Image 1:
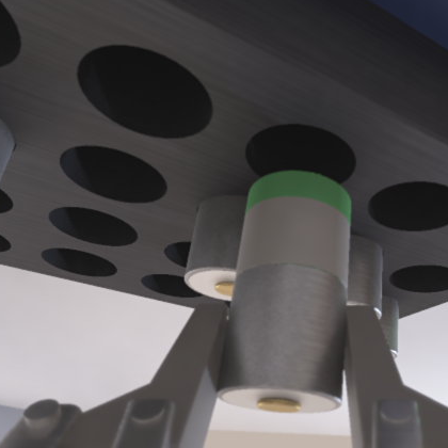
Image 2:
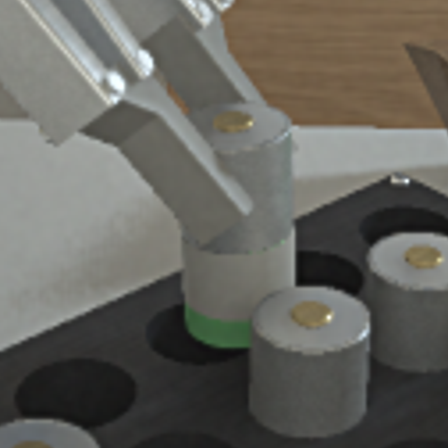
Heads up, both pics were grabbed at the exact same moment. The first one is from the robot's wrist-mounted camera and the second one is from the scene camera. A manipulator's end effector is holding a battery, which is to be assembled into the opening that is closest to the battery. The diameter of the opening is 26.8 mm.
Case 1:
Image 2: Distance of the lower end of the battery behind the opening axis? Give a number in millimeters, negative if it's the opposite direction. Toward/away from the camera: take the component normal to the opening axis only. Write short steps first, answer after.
Image 2: tip at (241, 319), opening at (201, 332)
Image 1: tip at (300, 201), opening at (300, 160)
Let g be the gap along the axis, d the offset away from image 2's camera, and s the offset to the right in image 2
s ≈ 9.3 mm
In image 2 it looks 2.9 mm out along the axis: 0.83 g + 0.55 d - 0.01 s = 2.9
In image 1 it looks 0.9 mm across the axis (right is positive): 0.92 d + 0.4 s = 0.9
Solving: g = 5.6 mm, d = -3.1 mm
So: -3.1
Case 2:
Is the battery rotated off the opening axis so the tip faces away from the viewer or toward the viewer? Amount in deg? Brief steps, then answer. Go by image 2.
If it were straight, the battery would be seen about 57° from end-on
It's seen about 58° from end-on
Its rear end leans 58 - 57 = 1° away from the viewer, so its tip points toward the viewer
So: Toward, 1 degree
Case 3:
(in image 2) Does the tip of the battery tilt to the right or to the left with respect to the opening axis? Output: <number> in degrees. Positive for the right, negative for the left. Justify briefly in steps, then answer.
Tip at (241, 319)
50 mm back along its center line: (233, 124)
If it were straight, that would be at (245, 126)
The difference has a component of 11.8 px to the left
At about 4.5 px/mm, that's 11.8 / 4.5 = 2.6 mm
Its rear end leans asin(2.6 / 50) = 3° that way, so its tip points to the right
So: 3
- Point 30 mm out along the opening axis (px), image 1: (288, 275)
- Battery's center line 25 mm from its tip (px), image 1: (290, 291)
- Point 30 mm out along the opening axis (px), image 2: (202, 220)
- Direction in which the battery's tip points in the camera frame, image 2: [0.00, 0.92, 0.38]
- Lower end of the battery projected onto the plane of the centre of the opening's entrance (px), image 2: (240, 339)
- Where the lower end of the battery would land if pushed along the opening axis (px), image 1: (302, 183)
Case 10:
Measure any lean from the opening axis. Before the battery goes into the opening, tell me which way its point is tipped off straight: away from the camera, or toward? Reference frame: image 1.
Away
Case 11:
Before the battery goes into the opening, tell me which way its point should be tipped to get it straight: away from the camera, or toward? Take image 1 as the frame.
Toward
